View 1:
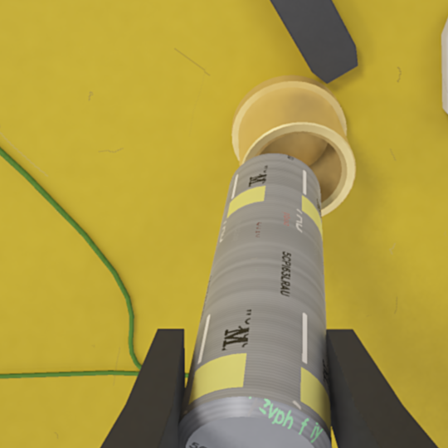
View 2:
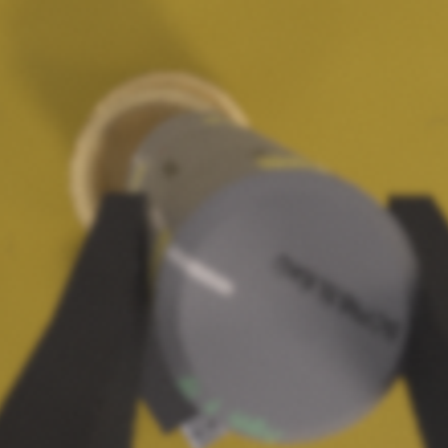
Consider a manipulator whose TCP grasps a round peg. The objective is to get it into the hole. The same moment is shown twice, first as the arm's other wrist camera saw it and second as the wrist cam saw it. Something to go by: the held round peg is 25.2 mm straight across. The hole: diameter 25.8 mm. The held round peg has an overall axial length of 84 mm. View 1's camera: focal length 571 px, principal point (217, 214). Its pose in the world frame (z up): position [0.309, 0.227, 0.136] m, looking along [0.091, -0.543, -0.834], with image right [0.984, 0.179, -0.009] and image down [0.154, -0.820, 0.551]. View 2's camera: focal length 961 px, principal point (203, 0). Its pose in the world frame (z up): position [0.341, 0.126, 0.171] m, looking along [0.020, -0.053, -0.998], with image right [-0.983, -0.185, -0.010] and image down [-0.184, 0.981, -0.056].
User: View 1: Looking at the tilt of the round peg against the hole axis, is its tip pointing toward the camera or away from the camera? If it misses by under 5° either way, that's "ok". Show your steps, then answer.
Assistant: Tip at (274, 190)
50 mm back along its center line: (264, 313)
If it were straight, that would be at (292, 315)
The difference has a component of 5.6 px toward the camera
At about 3.58 px/mm, that's 5.6 / 3.58 = 1.6 mm
Its rear end leans asin(1.6 / 50) = 2° that way, so its tip points away from the camera
So: ok
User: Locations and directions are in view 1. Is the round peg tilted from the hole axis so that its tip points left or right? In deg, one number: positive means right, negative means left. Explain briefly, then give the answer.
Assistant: Tip at (274, 190)
50 mm back along its center line: (264, 313)
If it were straight, that would be at (292, 315)
The difference has a component of 27.5 px left
At about 4.85 px/mm, that's 27.5 / 4.85 = 5.7 mm
Its rear end leans asin(5.7 / 50) = 7° that way, so its tip points right
So: 7
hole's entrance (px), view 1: (297, 176)
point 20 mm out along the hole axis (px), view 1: (306, 214)
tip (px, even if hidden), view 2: (199, 182)
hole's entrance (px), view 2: (160, 177)
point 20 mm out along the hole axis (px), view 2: (153, 193)
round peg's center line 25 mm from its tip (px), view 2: (216, 205)
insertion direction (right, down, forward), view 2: [0.01, 0.06, 1.00]
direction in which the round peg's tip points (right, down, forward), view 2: [-0.11, 0.05, 0.99]
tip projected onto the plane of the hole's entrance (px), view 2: (199, 176)
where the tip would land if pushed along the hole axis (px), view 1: (272, 176)
